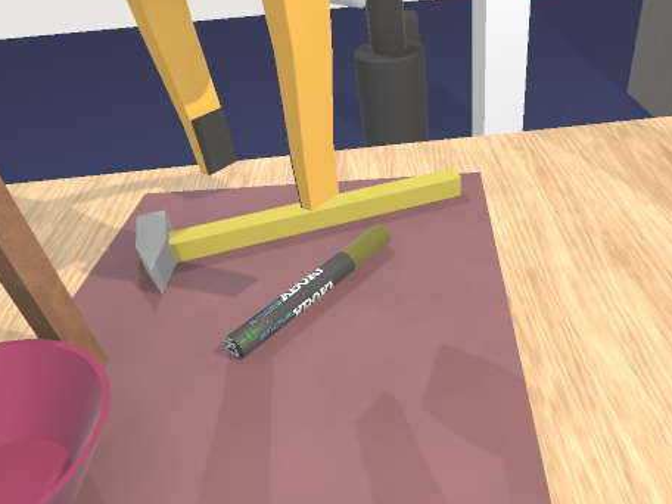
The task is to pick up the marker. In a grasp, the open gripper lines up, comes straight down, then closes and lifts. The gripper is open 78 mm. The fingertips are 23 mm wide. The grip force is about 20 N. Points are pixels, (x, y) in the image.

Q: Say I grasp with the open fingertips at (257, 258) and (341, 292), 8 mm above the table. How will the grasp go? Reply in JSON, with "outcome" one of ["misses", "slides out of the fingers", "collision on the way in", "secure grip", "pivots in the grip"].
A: {"outcome": "secure grip"}
